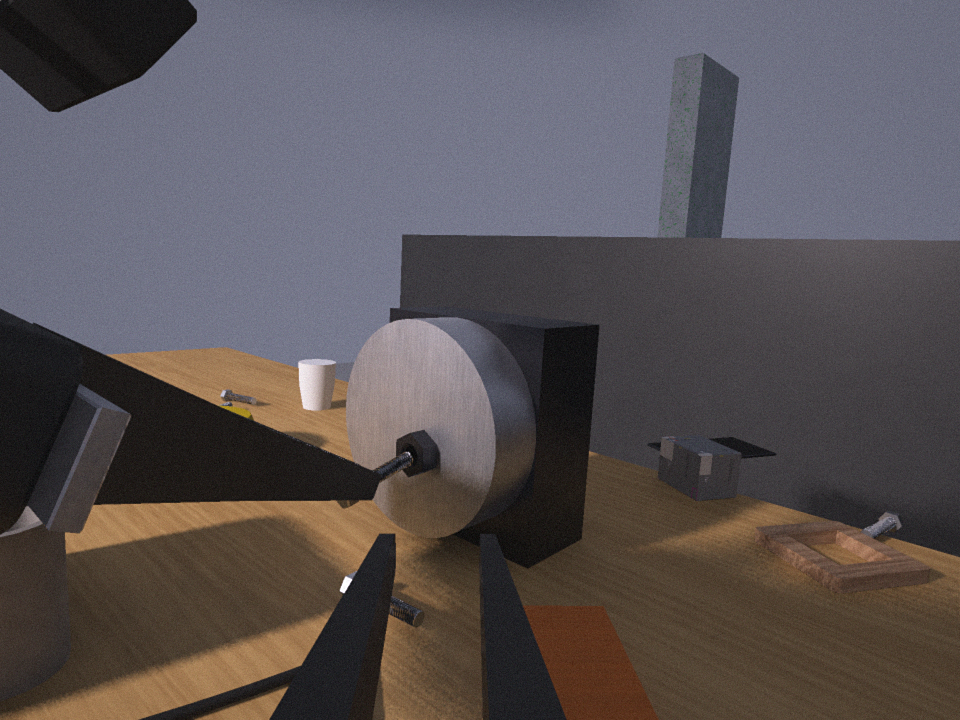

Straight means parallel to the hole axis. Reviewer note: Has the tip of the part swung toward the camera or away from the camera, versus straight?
The tip has swung 6° toward the camera.

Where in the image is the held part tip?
[408, 457]

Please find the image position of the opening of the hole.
[409, 455]

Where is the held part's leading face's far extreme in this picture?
[404, 458]

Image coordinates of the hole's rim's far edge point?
[403, 456]

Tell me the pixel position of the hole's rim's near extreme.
[414, 453]

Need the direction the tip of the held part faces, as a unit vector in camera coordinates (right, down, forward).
[0.66, -0.32, 0.69]

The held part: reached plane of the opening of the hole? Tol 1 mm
yes

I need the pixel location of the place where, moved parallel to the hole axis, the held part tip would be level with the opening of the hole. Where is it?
[410, 457]

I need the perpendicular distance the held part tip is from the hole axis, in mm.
1.0
